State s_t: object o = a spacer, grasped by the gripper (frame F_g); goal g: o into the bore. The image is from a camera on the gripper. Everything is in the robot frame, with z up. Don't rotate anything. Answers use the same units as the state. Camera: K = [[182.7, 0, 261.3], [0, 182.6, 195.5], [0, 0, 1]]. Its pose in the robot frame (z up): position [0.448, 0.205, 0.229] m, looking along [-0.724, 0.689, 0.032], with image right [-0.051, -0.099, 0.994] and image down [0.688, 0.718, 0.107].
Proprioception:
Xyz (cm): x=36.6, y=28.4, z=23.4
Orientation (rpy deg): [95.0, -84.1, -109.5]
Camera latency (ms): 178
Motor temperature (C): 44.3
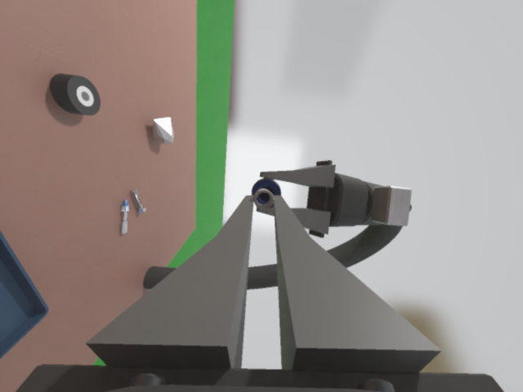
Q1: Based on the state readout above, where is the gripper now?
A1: x=36.6, y=28.4, z=23.4

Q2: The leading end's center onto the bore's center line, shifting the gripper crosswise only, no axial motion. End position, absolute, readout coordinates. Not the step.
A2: x=36.5, y=28.3, z=23.7

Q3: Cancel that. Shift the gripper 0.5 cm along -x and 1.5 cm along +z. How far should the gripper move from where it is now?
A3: x=-0.5, y=0.0, z=1.5
